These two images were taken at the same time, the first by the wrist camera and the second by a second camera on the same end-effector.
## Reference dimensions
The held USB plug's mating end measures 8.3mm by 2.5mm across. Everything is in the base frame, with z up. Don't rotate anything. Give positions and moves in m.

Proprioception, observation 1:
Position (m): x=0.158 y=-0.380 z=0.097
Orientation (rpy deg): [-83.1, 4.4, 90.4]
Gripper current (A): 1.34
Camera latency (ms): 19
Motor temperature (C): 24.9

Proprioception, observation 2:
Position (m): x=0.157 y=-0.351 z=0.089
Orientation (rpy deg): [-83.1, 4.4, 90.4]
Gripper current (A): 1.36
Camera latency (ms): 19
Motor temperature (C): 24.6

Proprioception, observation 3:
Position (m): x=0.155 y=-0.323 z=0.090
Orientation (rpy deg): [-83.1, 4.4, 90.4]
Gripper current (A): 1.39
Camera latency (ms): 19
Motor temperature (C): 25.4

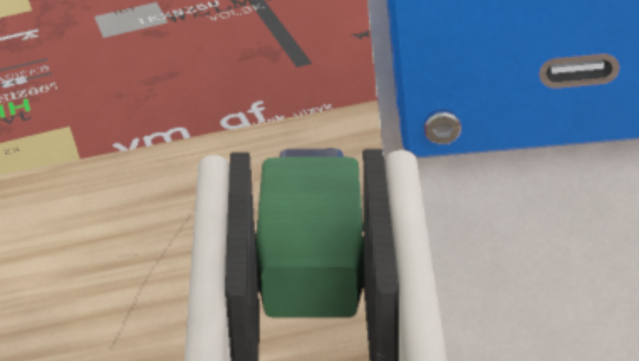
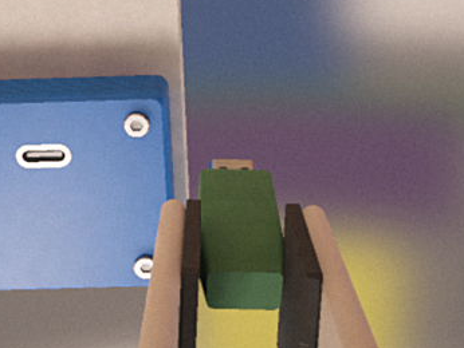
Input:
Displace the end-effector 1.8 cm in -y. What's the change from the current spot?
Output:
x=0.000 y=-0.018 z=0.000
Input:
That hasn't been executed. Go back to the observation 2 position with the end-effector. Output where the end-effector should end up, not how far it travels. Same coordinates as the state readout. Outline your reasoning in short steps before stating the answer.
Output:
Now at x=0.155 y=-0.323 z=0.090
Move by x=0.002 y=-0.028 z=-0.001
x: 0.155 + 0.002 = 0.157
y: -0.323 - 0.028 = -0.351
z: 0.090 - 0.001 = 0.089
Answer: x=0.157 y=-0.351 z=0.089
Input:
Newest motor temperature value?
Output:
25.4 C
